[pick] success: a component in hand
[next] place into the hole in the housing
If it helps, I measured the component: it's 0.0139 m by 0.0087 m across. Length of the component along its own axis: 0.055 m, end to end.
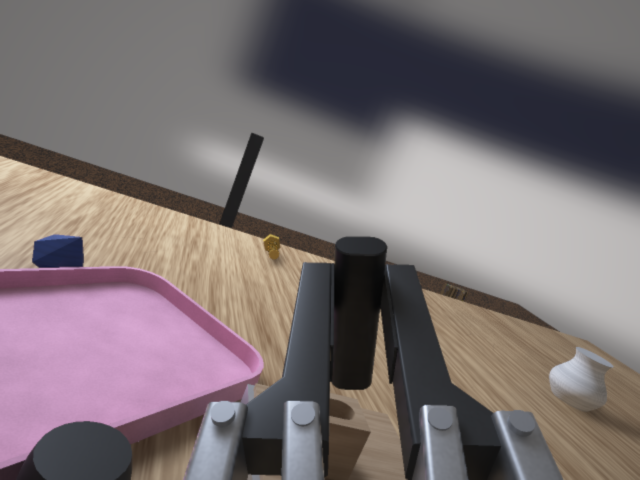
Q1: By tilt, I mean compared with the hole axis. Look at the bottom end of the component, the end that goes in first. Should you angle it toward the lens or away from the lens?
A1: toward
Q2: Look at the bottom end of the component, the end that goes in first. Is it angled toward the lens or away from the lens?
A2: away
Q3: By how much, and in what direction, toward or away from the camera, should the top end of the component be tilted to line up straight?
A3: 28° away from the camera
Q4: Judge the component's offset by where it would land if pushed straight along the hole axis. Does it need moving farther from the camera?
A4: Yes.
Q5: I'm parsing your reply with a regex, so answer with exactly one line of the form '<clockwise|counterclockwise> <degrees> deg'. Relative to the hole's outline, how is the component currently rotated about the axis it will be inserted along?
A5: clockwise 9 deg
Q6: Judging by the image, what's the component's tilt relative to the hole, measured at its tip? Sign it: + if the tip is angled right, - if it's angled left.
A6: 13°
